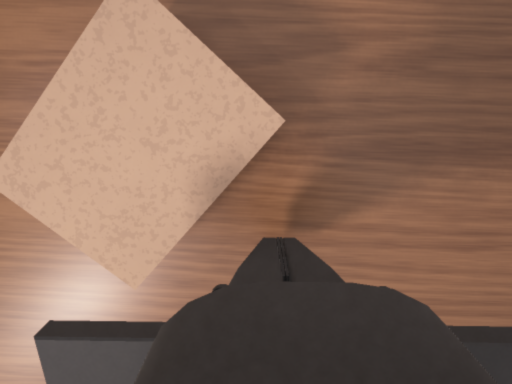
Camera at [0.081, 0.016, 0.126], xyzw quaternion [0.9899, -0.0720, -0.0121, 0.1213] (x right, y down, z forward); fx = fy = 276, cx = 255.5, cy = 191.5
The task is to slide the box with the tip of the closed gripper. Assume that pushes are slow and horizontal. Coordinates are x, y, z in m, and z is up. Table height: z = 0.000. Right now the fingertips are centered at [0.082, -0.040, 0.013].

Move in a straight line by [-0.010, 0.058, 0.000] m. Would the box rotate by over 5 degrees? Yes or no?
Yes

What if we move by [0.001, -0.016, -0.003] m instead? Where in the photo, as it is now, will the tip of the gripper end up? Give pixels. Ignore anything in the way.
[284, 278]
